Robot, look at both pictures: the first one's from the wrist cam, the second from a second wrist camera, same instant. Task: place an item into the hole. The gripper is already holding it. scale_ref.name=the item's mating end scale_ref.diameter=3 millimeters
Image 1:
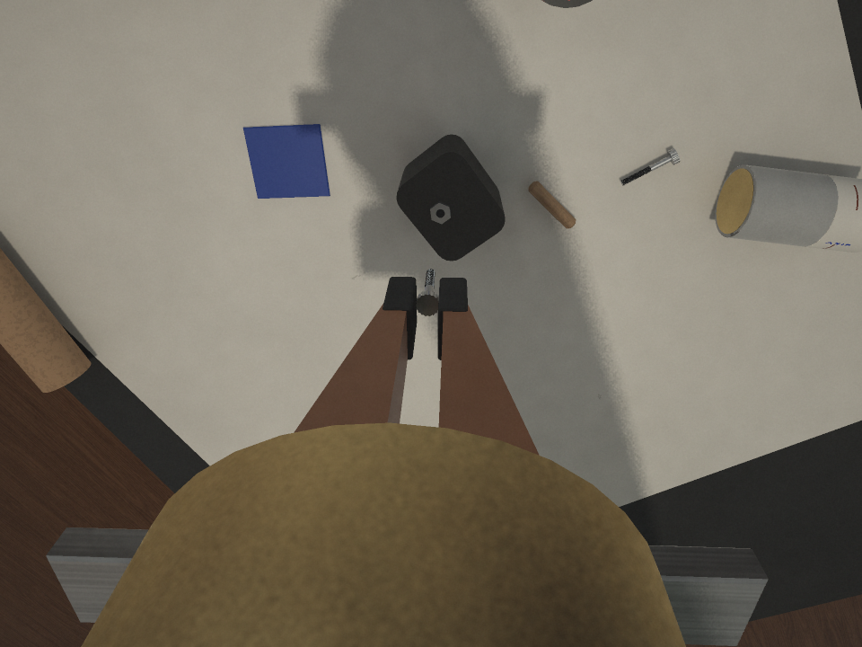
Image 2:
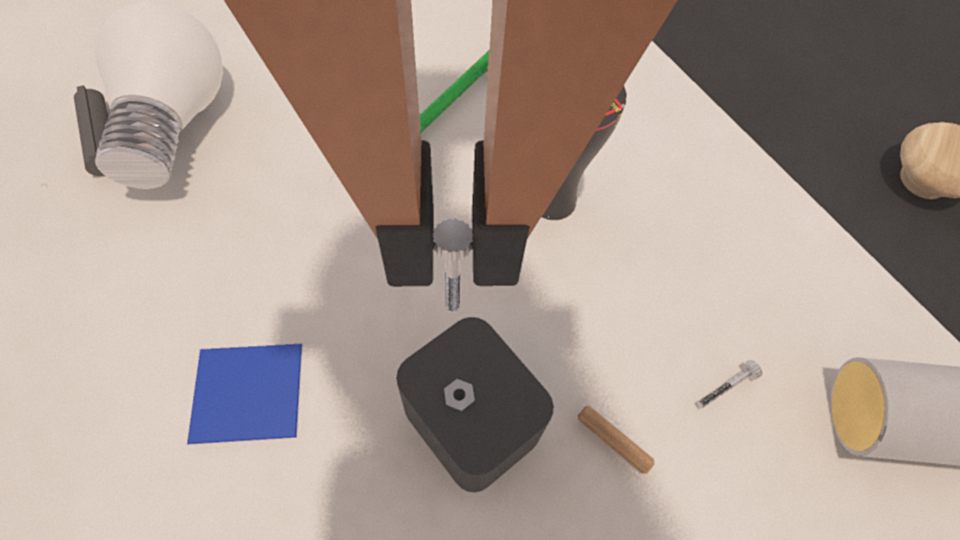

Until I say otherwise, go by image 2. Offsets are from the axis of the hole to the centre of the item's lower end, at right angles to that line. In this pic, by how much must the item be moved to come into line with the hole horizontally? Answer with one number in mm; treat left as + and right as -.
-2 mm
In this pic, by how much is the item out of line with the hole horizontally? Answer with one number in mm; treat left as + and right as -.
+2 mm
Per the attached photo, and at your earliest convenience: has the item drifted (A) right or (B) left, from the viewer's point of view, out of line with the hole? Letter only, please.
B
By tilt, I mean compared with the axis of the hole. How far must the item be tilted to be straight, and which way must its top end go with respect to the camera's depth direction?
4 degrees, top end toward the camera
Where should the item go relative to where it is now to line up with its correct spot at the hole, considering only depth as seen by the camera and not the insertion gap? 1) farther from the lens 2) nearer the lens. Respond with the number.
2
